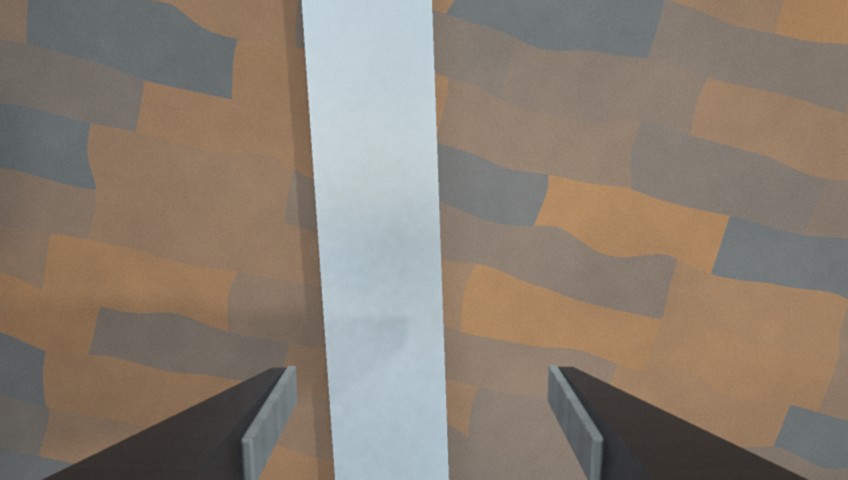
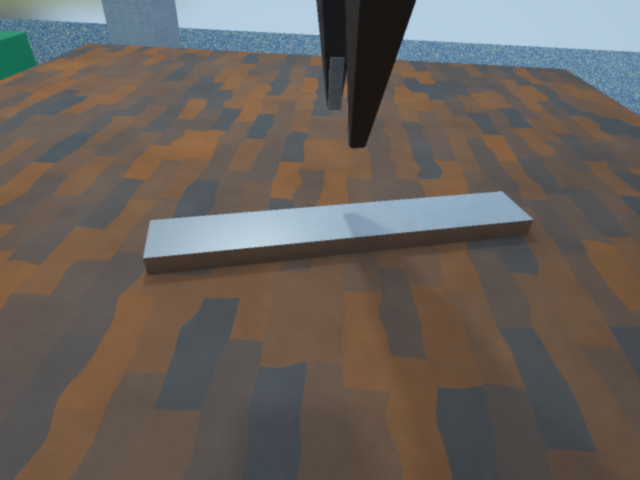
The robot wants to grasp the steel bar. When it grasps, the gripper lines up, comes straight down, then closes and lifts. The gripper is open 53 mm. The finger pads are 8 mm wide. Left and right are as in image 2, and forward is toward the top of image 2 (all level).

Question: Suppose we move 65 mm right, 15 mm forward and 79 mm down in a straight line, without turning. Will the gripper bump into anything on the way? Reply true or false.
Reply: true
